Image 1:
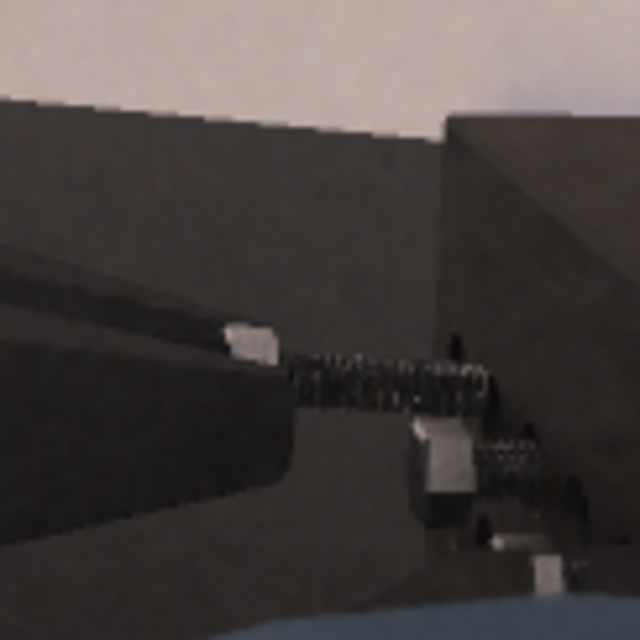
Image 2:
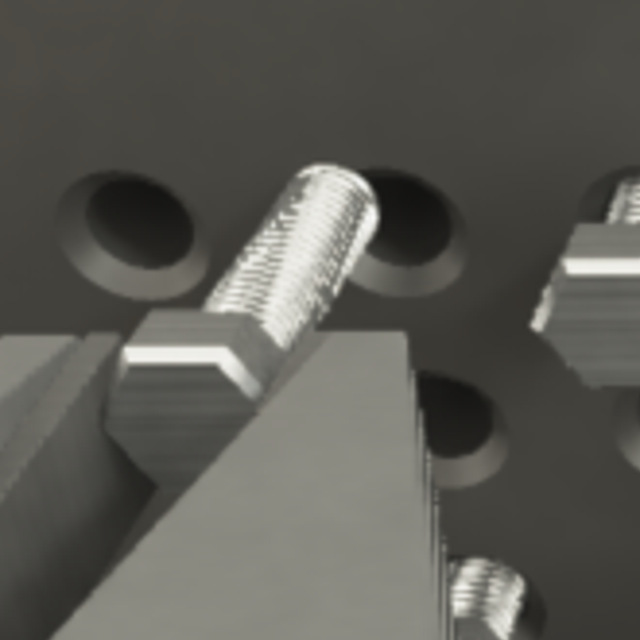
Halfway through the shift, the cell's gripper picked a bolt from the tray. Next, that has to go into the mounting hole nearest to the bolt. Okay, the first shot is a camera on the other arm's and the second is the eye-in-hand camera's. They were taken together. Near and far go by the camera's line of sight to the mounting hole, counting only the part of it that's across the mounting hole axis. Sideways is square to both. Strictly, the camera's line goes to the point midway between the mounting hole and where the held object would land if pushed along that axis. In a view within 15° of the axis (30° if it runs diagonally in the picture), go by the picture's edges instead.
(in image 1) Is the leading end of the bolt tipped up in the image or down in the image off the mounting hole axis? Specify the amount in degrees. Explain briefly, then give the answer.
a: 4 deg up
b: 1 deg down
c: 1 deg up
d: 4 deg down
Leading end at (481, 391)
10 mm back along its center line: (343, 383)
If it were straight, that would be at (342, 393)
The difference has a component of 10.6 px up in the image
At about 14.41 px/mm, that's 10.6 / 14.41 = 0.7 mm
Its tail end leans asin(0.7 / 10) = 4° that way, so its leading end points down in the image
Final answer: d
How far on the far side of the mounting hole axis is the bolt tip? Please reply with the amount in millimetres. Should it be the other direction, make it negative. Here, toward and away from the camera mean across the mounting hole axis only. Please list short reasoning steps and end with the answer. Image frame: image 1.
Image 1: leading end at (481, 391), mounting hole at (491, 421)
Image 2: leading end at (333, 205), mounting hole at (392, 233)
Let g be the gap along the axis, d the offset away from image 1's camera, and s the offset downward in image 1
s ≈ -2.1 mm
In image 1 it looks 0.7 mm out along the axis: 0.97 g + 0.24 d = 0.7
In image 2 it looks -2.6 mm across the axis (right is positive): -0.66 d + 0.75 s = -2.6
Solving: g = 0.3 mm, d = 1.6 mm
Final answer: 1.6
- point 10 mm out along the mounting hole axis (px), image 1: (351, 424)
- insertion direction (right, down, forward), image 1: [0.96, -0.03, 0.28]
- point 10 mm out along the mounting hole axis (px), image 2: (328, 363)
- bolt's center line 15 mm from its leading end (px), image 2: (219, 381)
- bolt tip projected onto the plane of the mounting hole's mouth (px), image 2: (334, 202)
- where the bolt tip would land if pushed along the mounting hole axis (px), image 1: (485, 390)
